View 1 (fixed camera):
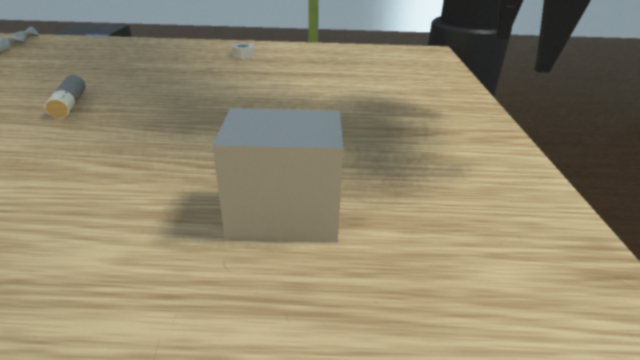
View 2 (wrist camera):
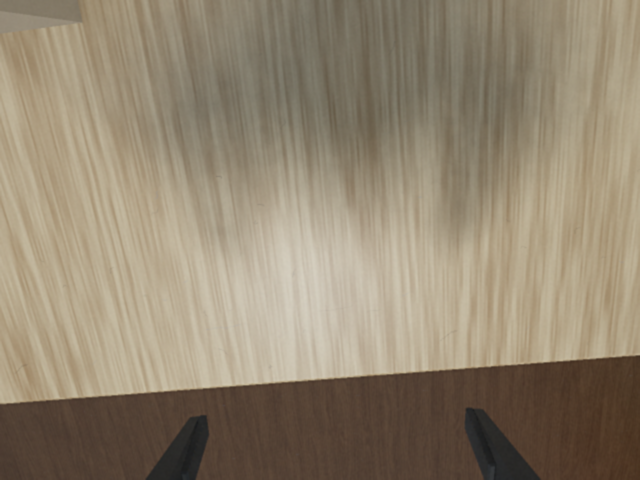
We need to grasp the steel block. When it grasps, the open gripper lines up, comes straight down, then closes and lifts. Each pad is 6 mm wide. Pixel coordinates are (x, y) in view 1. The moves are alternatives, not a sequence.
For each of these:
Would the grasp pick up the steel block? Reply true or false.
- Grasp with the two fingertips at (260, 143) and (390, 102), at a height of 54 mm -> false
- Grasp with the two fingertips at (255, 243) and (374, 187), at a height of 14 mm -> false
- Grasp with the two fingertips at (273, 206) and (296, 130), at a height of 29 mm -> true
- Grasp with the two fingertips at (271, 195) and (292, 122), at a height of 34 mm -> true
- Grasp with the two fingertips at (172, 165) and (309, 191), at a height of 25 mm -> false
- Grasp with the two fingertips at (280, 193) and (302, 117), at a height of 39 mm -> true
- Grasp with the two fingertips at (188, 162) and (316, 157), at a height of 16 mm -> false
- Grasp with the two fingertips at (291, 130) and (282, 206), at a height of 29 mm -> true
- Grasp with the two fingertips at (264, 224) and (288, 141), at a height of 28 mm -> true
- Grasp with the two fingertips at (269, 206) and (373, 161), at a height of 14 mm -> false
